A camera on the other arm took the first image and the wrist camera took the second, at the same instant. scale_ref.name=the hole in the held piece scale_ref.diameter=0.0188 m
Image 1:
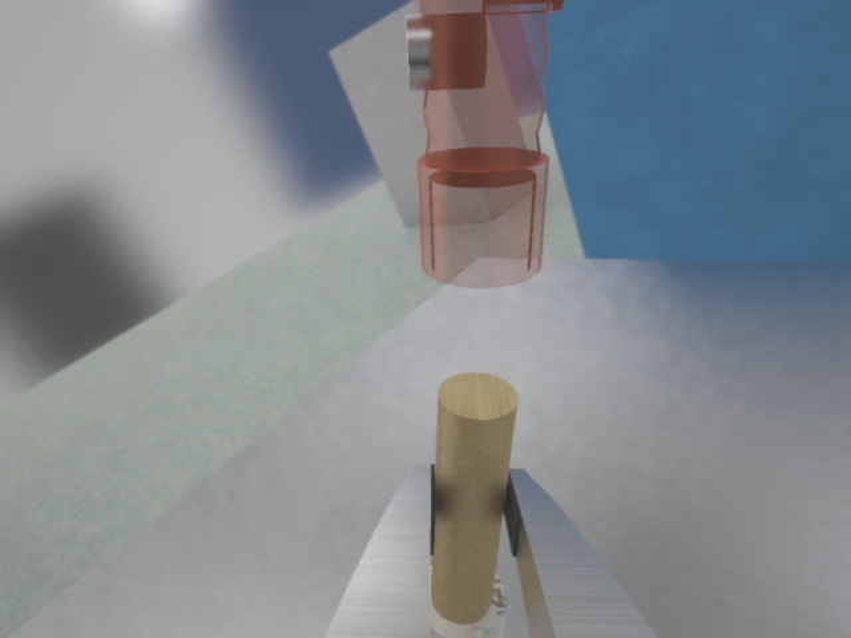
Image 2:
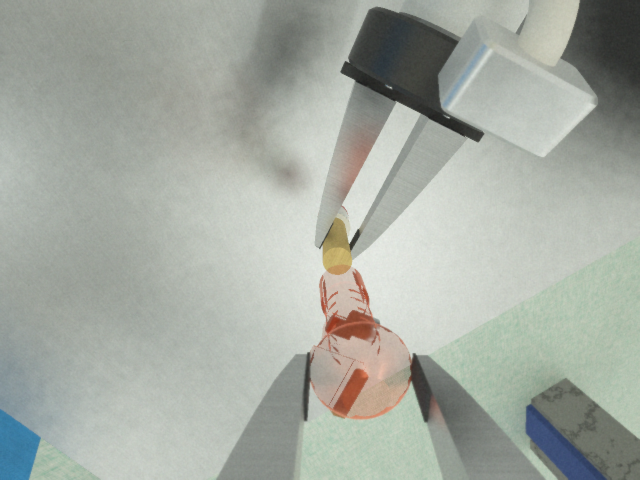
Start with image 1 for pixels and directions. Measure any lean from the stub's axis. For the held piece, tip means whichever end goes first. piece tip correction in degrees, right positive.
-3.3

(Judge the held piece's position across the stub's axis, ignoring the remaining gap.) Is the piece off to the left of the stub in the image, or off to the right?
It's off to the left.

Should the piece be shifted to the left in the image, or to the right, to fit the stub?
It should be shifted to the right.

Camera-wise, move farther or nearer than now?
Nearer

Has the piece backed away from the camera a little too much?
Yes
